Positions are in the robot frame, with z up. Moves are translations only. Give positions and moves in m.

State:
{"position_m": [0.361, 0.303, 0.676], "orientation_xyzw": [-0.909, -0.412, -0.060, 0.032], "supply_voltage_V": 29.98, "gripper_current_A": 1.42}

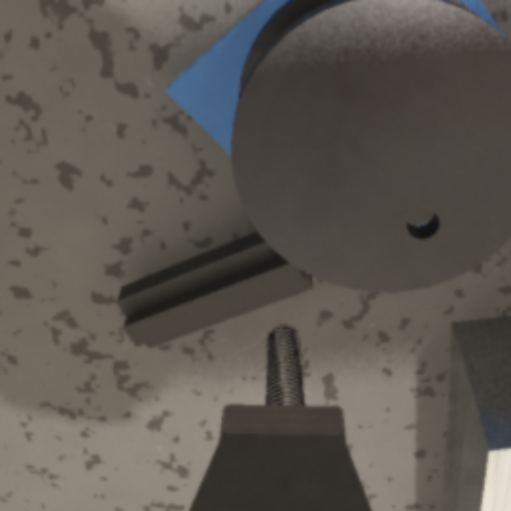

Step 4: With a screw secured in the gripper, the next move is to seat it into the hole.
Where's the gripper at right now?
[0.361, 0.303, 0.676]
